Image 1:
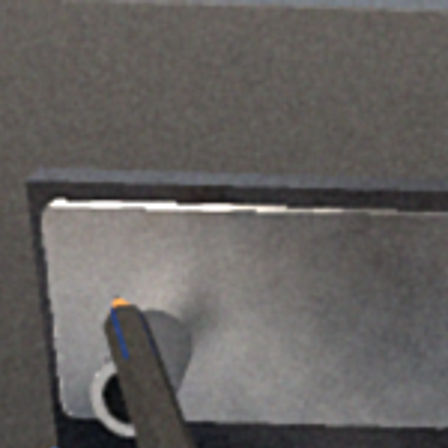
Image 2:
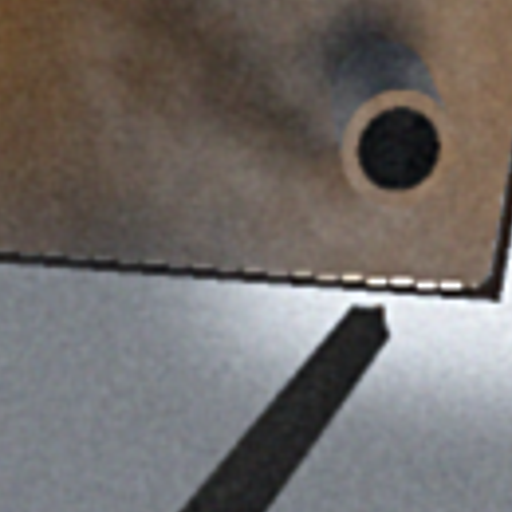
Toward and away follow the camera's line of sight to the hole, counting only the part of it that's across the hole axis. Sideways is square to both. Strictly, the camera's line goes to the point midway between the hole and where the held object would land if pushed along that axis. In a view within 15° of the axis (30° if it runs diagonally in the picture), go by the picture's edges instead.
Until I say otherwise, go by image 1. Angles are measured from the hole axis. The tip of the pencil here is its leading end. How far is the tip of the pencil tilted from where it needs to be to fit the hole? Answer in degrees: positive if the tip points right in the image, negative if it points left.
-15°
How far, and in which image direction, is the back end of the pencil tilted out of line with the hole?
15° to the right
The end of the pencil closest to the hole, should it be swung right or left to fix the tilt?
It should be swung right.
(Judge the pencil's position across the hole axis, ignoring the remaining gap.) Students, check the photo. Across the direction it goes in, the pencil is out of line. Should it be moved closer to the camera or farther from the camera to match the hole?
Farther
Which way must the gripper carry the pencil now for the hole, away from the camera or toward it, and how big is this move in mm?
Away from the camera, 16 mm.
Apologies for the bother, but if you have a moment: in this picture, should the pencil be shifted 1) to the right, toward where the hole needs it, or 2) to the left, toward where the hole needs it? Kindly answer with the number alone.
1
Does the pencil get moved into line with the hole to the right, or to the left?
right
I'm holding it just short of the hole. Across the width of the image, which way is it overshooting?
To the left.
